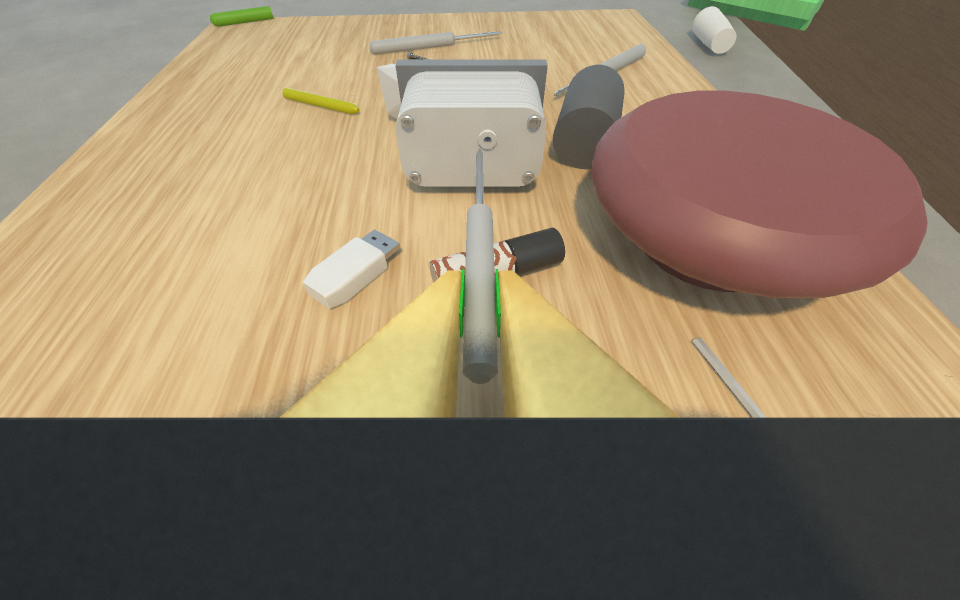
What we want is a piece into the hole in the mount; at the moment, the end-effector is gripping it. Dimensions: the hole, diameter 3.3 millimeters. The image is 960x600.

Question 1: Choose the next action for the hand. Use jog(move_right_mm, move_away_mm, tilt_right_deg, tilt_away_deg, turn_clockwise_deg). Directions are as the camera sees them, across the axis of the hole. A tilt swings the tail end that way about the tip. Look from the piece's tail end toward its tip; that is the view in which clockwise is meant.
jog(3.3, -0.5, 0, 0, 0)
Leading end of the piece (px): x=479, y=148
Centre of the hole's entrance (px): x=487, y=140
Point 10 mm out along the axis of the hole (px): x=487, y=153
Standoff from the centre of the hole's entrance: 5.6 mm
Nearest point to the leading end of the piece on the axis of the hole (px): x=487, y=147
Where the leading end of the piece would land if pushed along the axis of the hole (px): x=479, y=141
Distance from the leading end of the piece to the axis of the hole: 3.3 mm
